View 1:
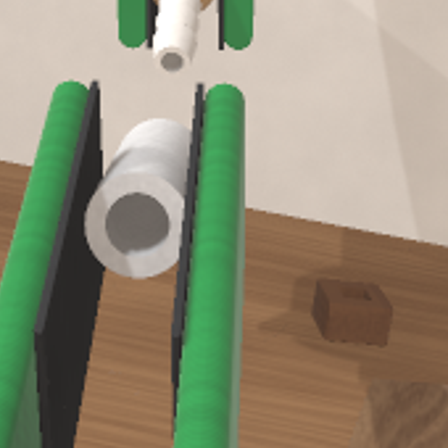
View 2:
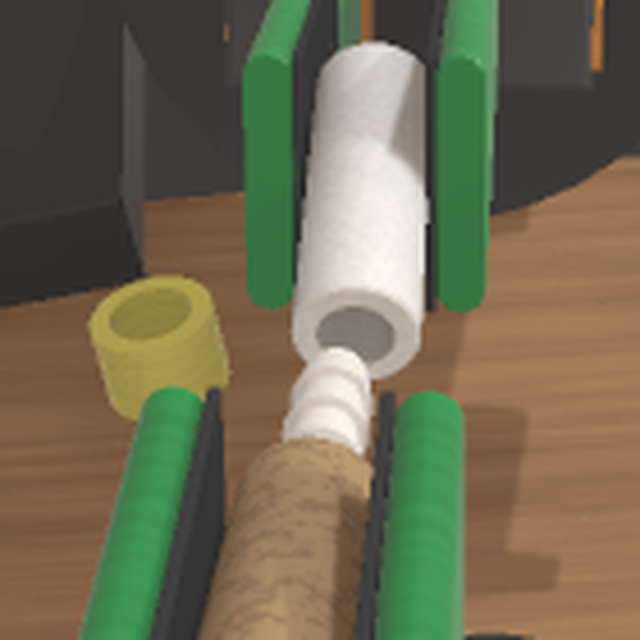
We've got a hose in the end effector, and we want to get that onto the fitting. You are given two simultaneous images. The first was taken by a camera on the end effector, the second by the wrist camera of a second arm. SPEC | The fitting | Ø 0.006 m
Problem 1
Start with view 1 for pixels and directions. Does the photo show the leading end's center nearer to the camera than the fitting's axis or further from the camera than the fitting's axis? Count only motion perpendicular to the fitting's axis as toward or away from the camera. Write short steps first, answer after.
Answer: View 1: leading end at x=160, y=161, fitting at x=172, y=62
View 2: leading end at x=355, y=336, fitting at x=336, y=377
Let g be the gap along the axis, d the offset away from view 1's camera, and s the offset to the right in view 1
s ≈ 0.3 mm
In view 1 it looks 12.0 mm out along the axis: 0.49 g + 0.87 d = 12.0
In view 2 it looks 3.6 mm out along the axis: 0.37 g - 0.88 d - 0.3 s = 3.6
Solving: g = 18.3 mm, d = 3.5 mm
So: Further

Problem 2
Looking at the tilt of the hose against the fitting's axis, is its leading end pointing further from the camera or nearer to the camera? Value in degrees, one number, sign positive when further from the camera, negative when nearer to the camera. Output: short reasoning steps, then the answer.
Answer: Leading end at x=160, y=161
30 mm back along its center line: x=140, y=218
If it were straight, that would be at x=139, y=321
The difference has a component of 89.7 px nearer to the camera
At about 8.1 px/mm, that's 89.7 / 8.1 = 11.1 mm
Its back end leans asin(11.1 / 30) = 22° that way, so its leading end points further from the camera
So: 22

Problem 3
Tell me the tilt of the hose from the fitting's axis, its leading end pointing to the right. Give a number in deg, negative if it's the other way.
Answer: 3
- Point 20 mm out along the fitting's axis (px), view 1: x=161, y=144
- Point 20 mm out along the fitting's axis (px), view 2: x=354, y=286
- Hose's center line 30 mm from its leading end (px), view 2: x=373, y=110
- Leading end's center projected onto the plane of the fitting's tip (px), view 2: x=339, y=423
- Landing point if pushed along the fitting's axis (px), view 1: x=170, y=86

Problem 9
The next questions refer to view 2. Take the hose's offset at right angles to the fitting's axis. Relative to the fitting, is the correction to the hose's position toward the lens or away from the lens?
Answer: Toward the lens

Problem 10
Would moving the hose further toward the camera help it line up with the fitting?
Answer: Yes
